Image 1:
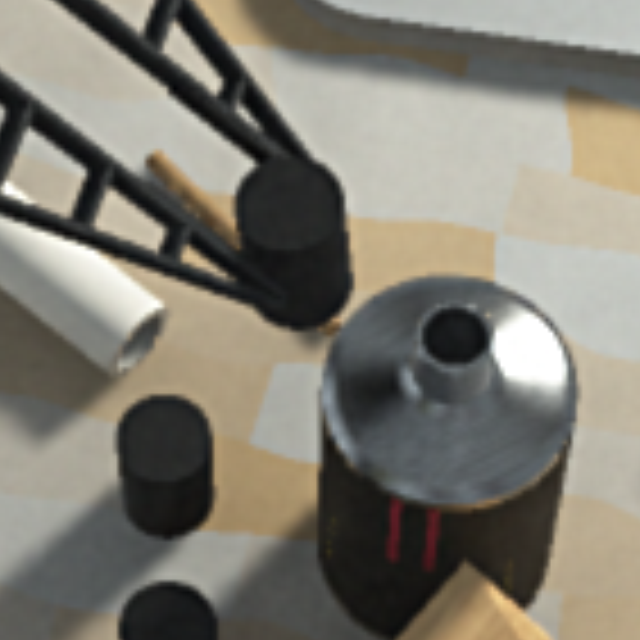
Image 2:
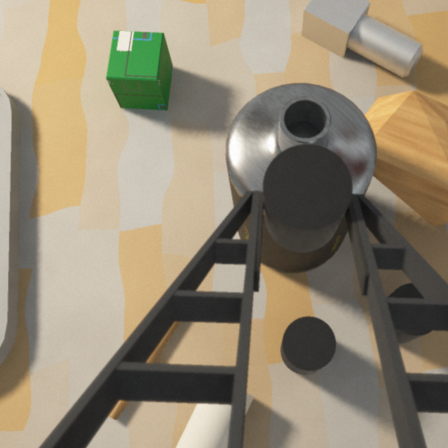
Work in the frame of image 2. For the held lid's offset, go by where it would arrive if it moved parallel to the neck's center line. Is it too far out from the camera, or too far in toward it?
Too far in toward the camera, 32.0 mm.

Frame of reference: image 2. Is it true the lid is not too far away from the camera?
Yes

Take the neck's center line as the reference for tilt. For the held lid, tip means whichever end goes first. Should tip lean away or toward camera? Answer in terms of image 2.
toward

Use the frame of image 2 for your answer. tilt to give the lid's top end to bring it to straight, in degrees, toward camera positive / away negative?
-5°

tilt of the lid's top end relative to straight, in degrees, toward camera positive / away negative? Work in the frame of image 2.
+5°
